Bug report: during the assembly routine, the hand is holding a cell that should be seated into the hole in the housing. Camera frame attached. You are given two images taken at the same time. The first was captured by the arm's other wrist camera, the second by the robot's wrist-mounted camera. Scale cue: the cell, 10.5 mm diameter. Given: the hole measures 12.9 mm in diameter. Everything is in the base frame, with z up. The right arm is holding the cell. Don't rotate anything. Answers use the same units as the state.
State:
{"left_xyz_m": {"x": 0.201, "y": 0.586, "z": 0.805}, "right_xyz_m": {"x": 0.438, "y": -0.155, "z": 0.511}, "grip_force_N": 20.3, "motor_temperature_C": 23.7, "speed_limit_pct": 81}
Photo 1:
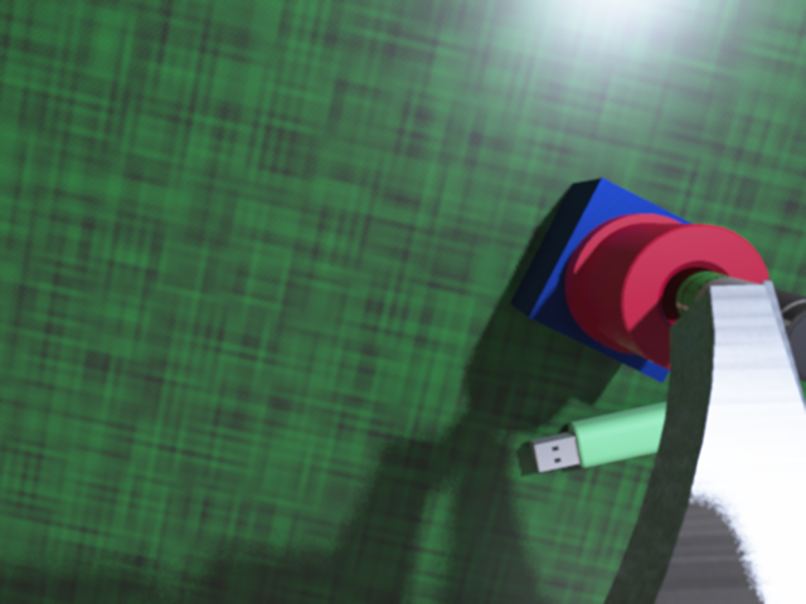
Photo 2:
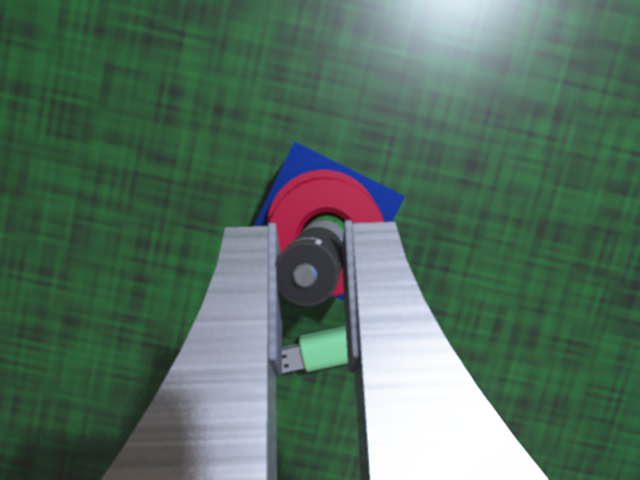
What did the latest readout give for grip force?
20.3 N
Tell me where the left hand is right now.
{"x": 0.201, "y": 0.586, "z": 0.805}
